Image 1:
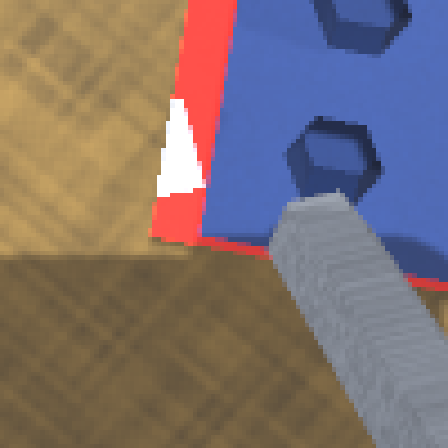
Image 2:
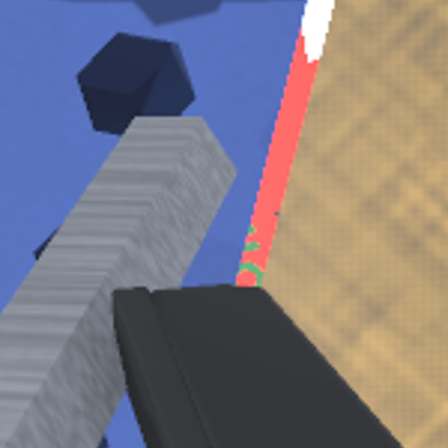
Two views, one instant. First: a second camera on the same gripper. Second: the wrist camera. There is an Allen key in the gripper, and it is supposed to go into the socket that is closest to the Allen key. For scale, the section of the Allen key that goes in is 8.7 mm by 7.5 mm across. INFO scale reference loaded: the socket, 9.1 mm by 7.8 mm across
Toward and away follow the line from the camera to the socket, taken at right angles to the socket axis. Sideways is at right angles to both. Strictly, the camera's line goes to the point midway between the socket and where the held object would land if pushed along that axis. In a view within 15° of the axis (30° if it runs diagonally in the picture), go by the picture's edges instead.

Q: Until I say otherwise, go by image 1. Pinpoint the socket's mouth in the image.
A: (333, 163)
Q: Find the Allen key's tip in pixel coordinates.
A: (317, 236)
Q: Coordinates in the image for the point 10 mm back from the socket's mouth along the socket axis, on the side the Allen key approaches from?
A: (322, 198)
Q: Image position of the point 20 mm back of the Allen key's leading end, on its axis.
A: (382, 340)
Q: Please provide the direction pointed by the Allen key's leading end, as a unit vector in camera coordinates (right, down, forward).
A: [-0.29, -0.27, 0.92]
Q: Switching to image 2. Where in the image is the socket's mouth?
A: (136, 87)
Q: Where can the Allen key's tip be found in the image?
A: (173, 168)
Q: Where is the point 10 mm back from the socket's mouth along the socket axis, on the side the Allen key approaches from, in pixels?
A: (158, 135)
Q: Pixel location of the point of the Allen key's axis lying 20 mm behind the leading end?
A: (118, 261)
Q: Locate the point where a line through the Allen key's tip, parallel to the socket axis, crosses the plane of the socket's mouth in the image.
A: (131, 79)
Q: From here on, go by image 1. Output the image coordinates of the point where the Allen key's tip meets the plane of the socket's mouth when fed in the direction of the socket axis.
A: (338, 169)
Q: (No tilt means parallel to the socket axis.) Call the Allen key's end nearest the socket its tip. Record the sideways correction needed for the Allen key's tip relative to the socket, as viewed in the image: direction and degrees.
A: Right, 19°
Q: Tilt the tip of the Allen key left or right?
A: Right
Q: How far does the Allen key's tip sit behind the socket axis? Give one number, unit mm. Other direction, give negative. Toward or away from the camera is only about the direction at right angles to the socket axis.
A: 0
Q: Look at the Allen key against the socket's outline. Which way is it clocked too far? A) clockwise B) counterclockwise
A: B
